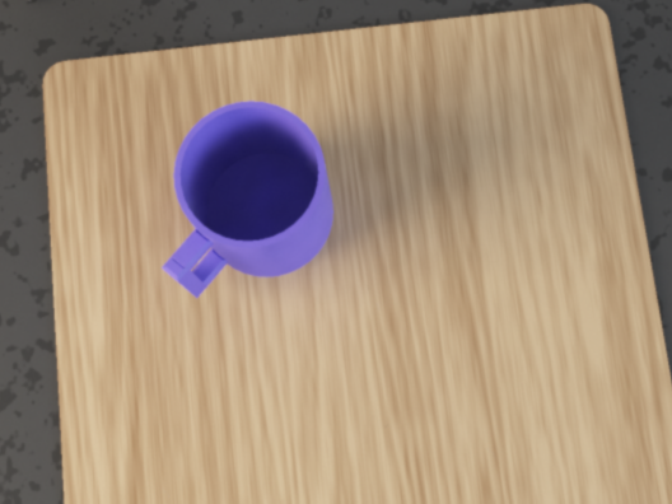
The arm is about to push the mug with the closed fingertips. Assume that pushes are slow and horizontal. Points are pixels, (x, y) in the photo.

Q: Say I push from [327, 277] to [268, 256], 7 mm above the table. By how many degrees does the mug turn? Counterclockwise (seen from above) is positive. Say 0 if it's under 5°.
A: -15

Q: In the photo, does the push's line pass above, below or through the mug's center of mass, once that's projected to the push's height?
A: Below it
